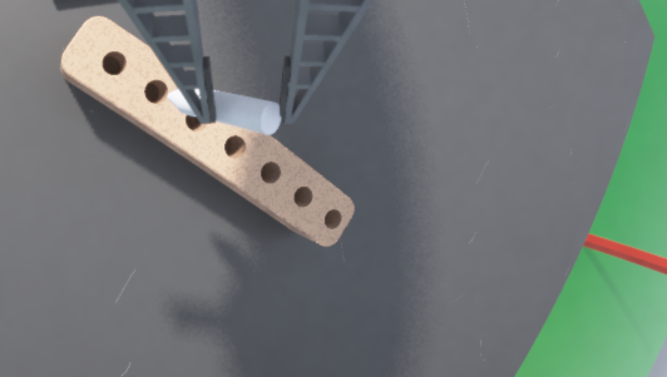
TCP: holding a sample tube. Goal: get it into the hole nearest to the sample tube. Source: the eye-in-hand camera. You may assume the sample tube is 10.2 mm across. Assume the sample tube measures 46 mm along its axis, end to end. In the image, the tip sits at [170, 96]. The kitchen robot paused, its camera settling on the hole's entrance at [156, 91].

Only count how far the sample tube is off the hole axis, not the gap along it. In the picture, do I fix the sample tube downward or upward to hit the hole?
Fix it upward in the picture.
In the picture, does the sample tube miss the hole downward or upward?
It misses downward in the picture.
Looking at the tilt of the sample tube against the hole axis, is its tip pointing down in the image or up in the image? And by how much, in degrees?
Up, 10°
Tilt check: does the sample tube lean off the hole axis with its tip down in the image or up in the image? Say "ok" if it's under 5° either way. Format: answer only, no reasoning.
Up
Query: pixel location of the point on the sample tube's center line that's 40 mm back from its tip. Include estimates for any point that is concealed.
[256, 115]
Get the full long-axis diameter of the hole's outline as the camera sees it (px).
24 px
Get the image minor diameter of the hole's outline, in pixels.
24 px
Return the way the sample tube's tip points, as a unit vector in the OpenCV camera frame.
[-0.75, -0.34, 0.56]
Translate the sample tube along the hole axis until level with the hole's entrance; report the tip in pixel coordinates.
[148, 99]
